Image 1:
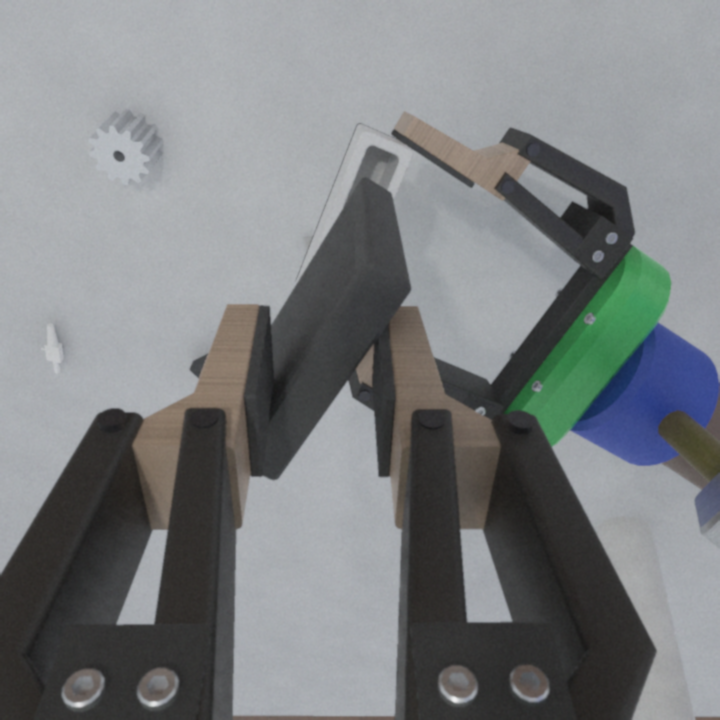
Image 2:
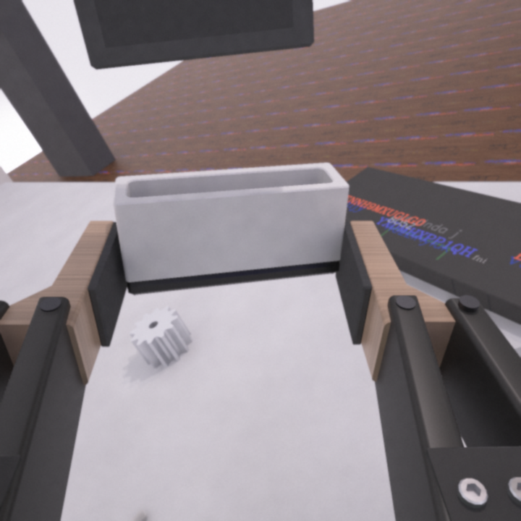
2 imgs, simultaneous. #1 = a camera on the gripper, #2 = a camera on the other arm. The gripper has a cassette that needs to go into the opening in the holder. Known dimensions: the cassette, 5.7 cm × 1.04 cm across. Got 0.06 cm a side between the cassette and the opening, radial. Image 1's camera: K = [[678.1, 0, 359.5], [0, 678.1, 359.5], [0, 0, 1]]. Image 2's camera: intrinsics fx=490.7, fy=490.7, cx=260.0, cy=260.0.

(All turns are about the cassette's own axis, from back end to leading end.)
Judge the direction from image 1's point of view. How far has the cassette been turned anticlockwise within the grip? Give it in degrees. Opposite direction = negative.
-30
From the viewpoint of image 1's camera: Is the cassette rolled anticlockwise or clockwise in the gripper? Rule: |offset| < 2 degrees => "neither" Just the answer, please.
clockwise
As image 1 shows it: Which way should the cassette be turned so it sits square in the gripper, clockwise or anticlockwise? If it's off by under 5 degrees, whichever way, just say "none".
anticlockwise
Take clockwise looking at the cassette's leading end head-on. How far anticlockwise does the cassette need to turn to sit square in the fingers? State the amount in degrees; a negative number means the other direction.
-30
